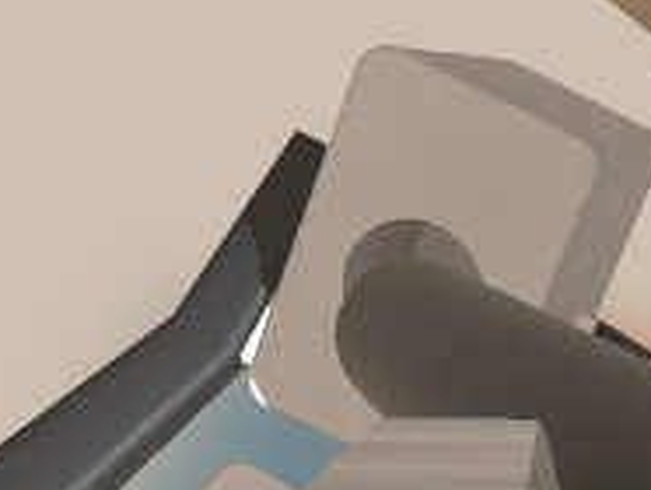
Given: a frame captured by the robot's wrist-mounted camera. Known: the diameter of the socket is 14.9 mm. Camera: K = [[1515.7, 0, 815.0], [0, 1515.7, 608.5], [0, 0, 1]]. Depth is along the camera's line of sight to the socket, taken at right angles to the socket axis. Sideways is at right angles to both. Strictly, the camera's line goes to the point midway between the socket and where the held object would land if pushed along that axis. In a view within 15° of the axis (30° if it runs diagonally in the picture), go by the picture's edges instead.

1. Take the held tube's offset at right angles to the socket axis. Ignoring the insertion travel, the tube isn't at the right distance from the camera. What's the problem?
It's too close to the camera.

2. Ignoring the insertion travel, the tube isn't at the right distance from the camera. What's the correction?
Move it farther from the camera.

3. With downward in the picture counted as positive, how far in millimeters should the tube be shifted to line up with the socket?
-4.0 mm

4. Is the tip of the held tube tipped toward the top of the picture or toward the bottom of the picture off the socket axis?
Up

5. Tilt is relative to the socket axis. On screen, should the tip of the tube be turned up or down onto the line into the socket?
down

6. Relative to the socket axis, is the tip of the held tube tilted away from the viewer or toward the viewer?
Away

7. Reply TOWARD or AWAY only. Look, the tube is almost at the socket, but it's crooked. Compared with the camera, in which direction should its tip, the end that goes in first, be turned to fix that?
TOWARD

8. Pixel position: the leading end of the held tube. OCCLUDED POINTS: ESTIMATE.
[416, 337]

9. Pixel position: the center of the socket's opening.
[413, 291]

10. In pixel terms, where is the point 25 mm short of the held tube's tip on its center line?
[480, 383]

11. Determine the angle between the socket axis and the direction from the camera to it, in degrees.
17.8

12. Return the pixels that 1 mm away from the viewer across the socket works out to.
9.3

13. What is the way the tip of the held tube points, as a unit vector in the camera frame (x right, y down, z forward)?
[-0.42, -0.30, 0.86]

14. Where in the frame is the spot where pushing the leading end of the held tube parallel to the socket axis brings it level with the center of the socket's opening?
[469, 310]
